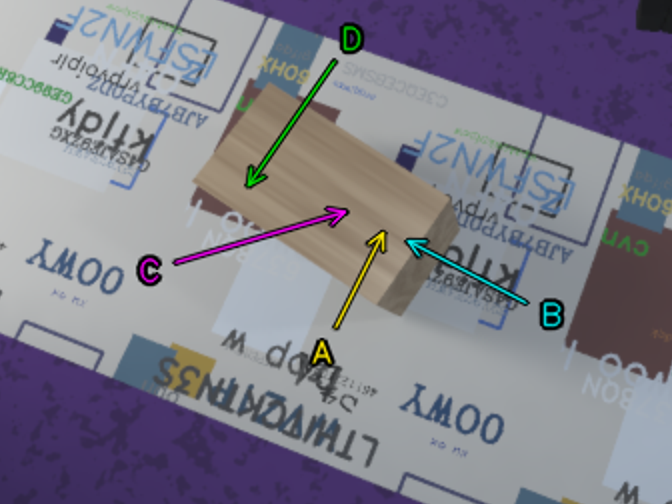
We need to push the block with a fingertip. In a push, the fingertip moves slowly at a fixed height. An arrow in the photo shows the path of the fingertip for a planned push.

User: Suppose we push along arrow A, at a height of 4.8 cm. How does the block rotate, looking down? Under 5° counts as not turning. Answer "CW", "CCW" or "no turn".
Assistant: CCW
